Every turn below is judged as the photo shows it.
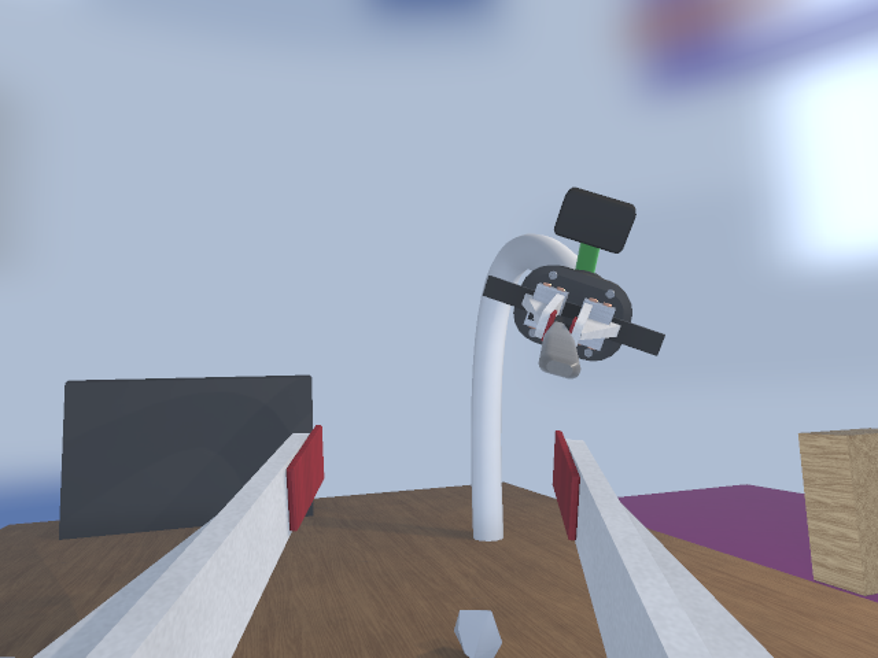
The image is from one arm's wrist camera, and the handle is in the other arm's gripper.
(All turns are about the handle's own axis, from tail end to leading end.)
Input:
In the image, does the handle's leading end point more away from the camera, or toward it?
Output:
toward
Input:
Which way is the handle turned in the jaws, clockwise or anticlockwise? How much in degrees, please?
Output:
anticlockwise, 4 degrees
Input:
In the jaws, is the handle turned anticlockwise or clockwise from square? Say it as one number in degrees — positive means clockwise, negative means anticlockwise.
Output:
-4
